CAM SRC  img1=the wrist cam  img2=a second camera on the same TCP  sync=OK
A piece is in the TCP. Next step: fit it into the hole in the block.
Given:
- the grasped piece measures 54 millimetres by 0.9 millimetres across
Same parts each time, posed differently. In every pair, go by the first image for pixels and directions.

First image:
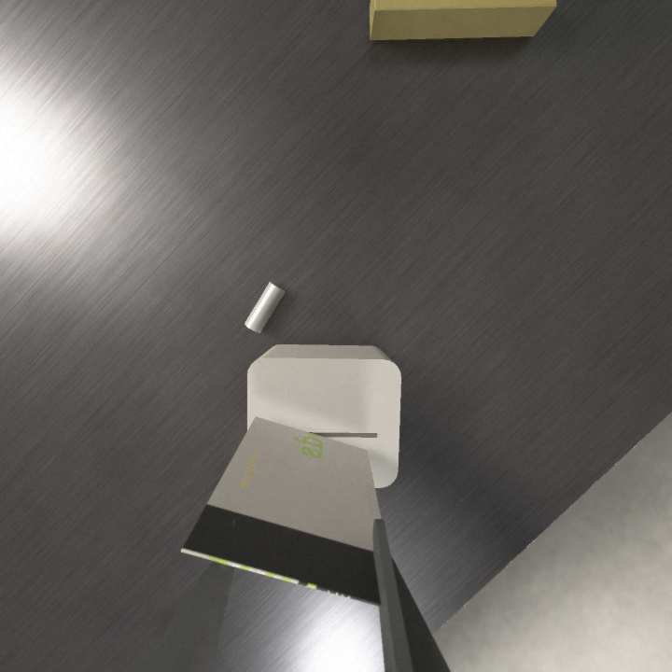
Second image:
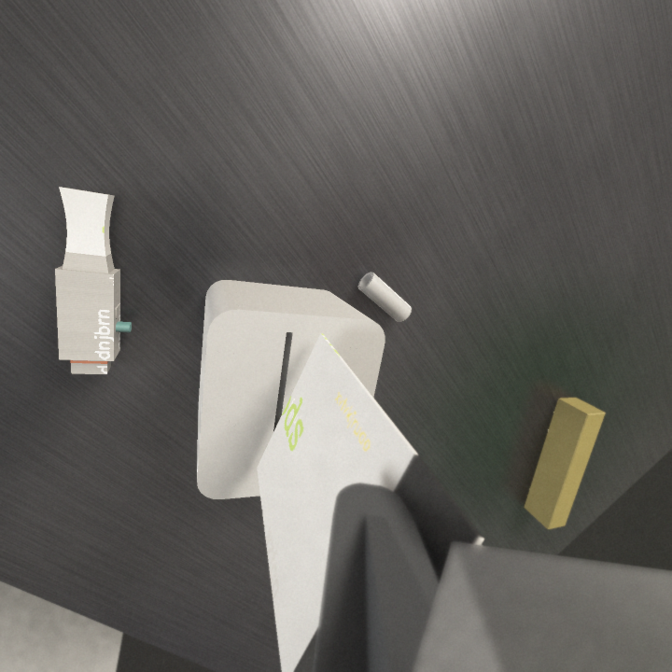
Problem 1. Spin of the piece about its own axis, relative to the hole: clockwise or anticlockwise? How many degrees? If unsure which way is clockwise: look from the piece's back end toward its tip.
17° clockwise
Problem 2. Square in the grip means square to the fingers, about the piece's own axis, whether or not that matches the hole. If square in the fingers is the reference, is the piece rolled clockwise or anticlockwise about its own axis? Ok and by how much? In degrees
17° clockwise
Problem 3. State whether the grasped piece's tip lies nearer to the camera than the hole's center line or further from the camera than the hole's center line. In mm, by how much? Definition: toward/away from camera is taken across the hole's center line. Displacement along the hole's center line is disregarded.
1.5 mm nearer
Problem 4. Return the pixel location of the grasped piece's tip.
x=311, y=433

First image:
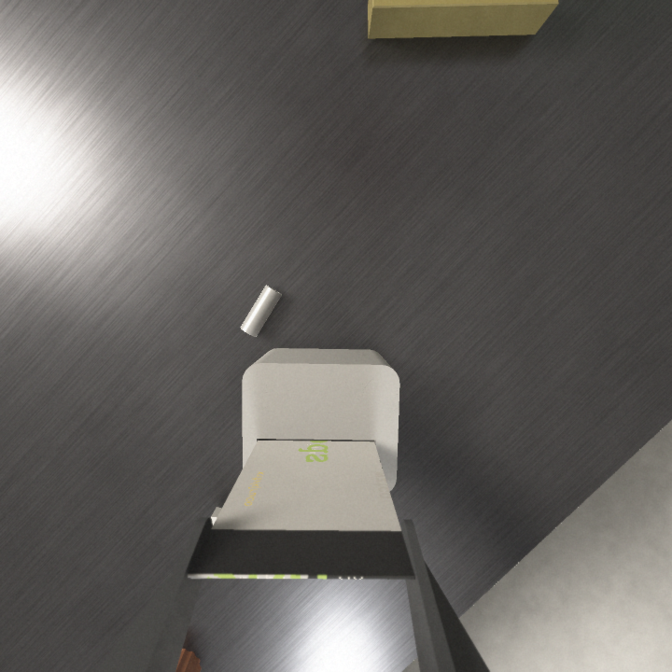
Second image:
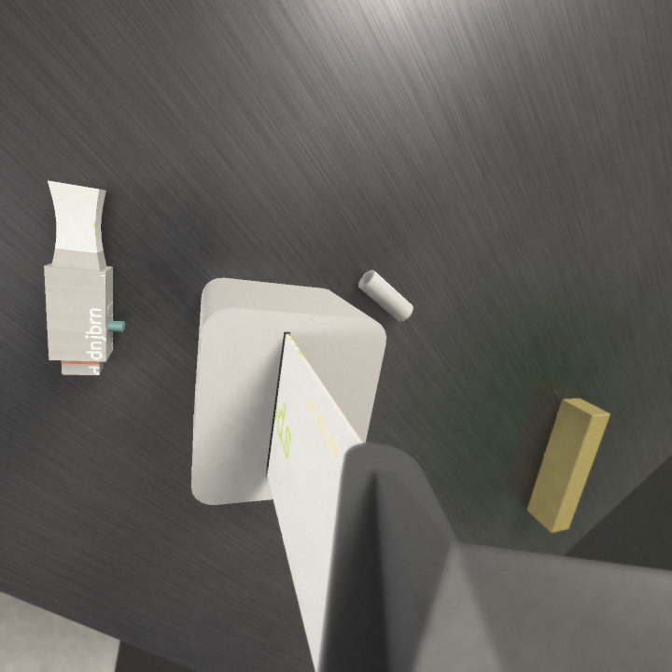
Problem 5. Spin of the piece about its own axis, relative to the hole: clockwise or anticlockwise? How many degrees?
0°
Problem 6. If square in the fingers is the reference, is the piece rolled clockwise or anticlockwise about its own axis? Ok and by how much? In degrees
0°
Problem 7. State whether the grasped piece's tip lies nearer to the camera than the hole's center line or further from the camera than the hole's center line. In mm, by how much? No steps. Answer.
0.0 mm
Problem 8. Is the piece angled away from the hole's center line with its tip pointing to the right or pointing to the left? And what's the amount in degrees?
0°
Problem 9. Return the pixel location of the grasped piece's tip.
x=316, y=441

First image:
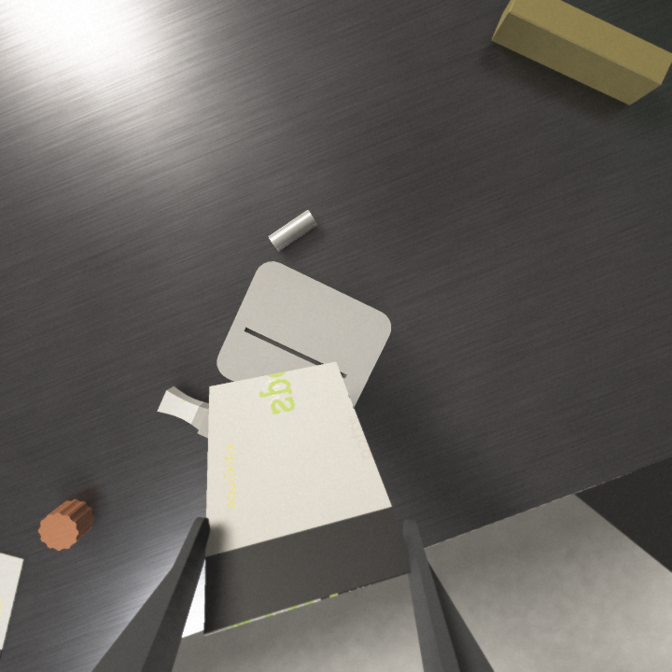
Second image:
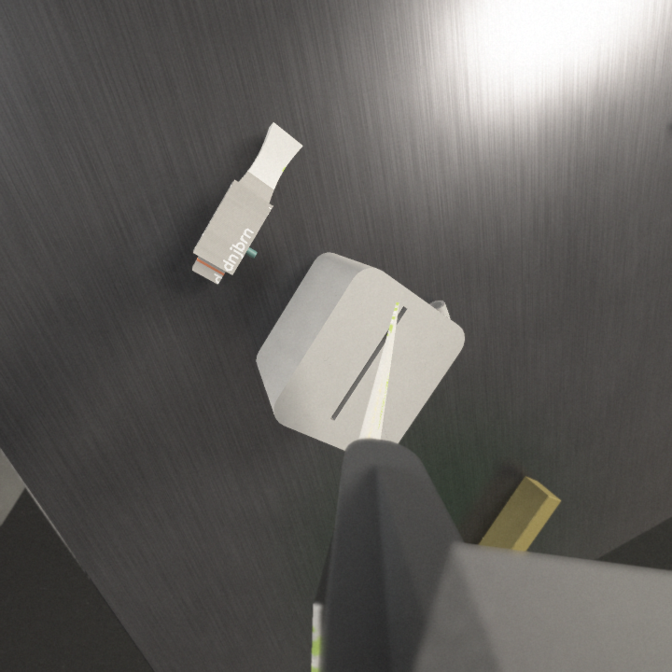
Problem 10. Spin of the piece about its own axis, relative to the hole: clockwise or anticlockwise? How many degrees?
32° anticlockwise
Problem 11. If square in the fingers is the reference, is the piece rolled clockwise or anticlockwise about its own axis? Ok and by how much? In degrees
4° anticlockwise
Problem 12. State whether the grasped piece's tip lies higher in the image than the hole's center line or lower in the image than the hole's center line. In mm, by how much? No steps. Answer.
5.3 mm lower
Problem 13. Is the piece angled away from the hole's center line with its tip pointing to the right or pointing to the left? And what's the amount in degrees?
14° left
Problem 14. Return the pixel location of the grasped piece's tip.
x=274, y=374

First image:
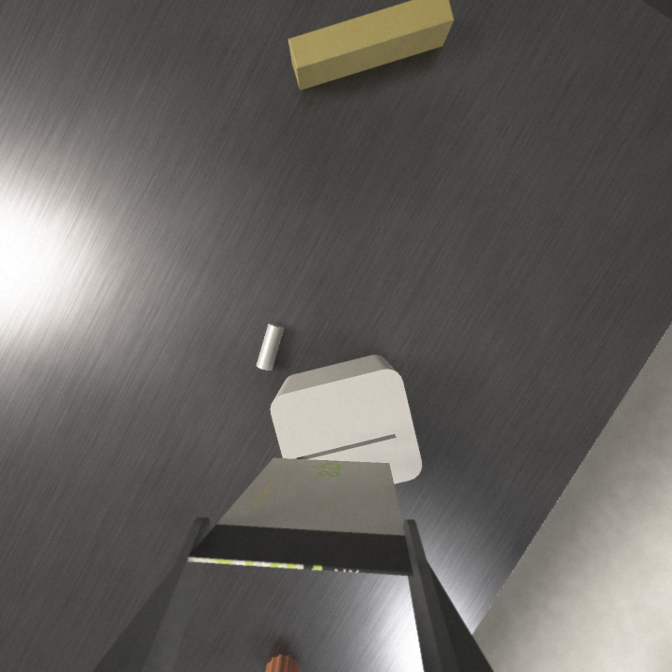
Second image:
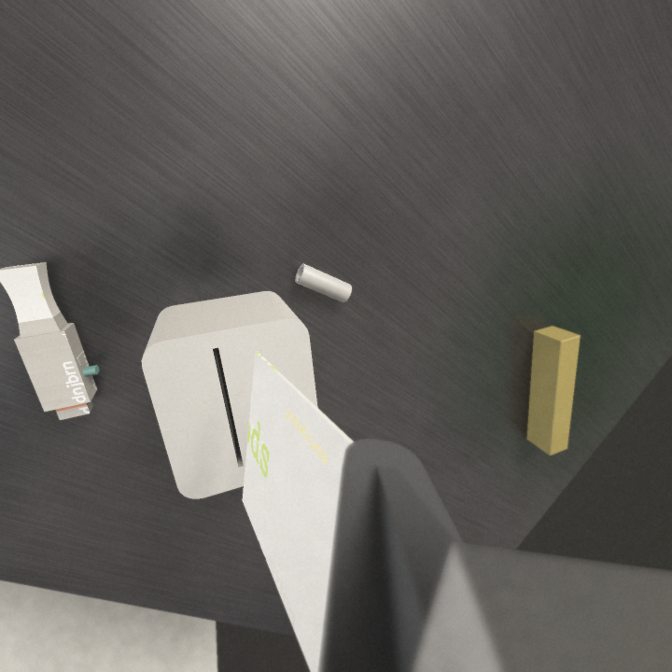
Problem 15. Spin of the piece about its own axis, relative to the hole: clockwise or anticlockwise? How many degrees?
15° clockwise
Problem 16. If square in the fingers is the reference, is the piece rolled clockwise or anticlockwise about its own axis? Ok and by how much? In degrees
0°
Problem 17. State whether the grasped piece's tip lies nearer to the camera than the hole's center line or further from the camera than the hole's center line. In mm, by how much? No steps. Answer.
4.8 mm nearer
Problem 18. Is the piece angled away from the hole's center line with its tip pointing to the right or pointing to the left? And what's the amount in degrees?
5° right
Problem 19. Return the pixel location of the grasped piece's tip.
x=330, y=461

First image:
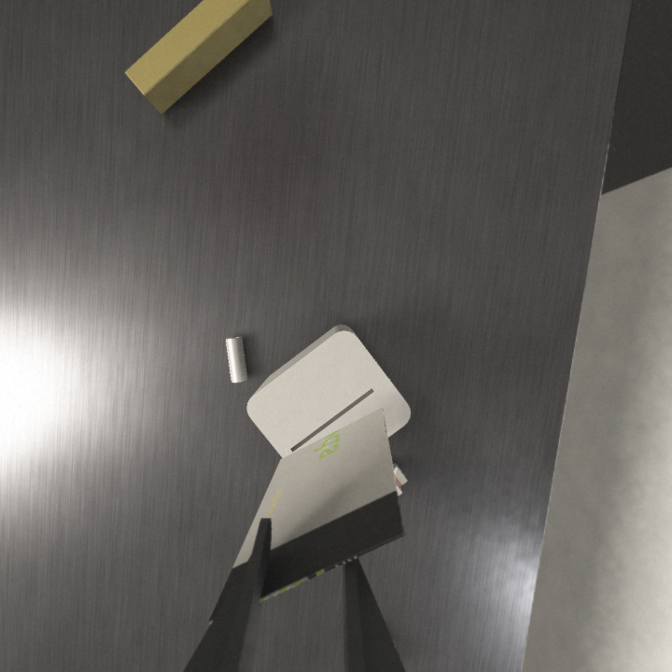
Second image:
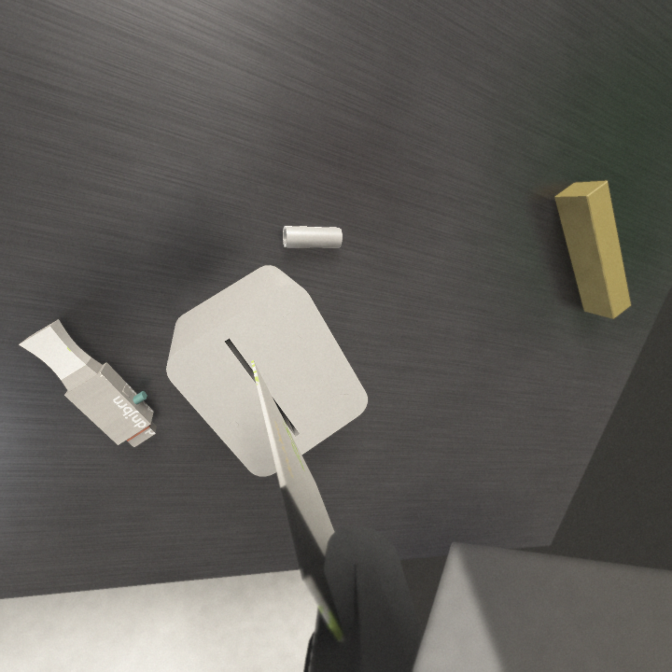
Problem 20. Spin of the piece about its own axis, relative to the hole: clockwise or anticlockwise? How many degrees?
8° clockwise
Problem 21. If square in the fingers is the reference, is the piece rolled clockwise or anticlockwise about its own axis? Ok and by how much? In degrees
30° anticlockwise
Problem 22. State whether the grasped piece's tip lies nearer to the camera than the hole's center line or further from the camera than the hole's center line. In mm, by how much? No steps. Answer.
2.7 mm nearer
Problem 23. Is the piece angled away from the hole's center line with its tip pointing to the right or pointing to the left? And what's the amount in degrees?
4° right
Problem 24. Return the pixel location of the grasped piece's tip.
x=330, y=434
